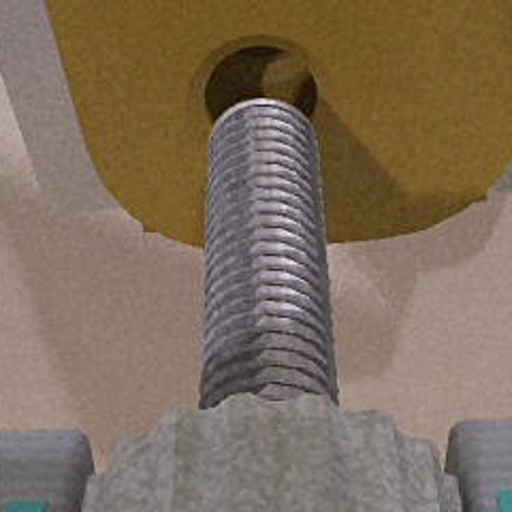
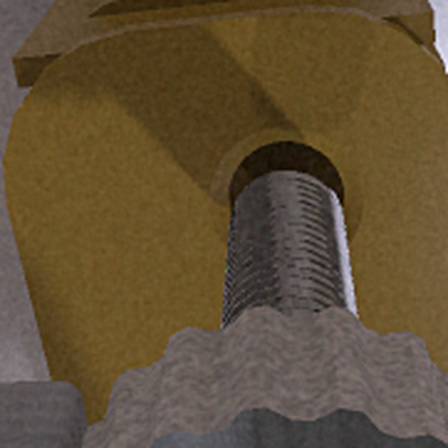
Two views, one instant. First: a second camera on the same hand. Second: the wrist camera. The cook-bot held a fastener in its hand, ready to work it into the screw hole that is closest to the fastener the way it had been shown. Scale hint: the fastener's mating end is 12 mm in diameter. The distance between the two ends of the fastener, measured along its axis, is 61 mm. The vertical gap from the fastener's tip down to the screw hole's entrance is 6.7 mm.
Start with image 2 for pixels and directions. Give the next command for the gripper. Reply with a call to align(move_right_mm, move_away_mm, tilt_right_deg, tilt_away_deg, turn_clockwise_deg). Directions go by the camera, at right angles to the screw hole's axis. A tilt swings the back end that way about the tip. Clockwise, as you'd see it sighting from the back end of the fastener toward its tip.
align(0.0, 0.3, 0, 0, 0)
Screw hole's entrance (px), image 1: (261,108)
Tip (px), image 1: (262,146)
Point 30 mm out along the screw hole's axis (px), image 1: (265,292)
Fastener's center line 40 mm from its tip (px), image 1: (269,430)
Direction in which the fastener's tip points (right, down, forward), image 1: [-0.02, -0.81, 0.59]
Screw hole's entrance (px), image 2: (286,203)
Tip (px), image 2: (286,224)
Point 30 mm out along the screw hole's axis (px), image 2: (289,329)
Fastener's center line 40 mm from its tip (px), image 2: (291,428)
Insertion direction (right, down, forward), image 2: [-0.02, -0.56, 0.83]
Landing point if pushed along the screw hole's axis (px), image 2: (286,201)
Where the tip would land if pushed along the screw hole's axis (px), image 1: (261,111)
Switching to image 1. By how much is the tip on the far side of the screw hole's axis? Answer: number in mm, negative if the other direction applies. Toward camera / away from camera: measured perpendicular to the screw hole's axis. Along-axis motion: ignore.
0.3
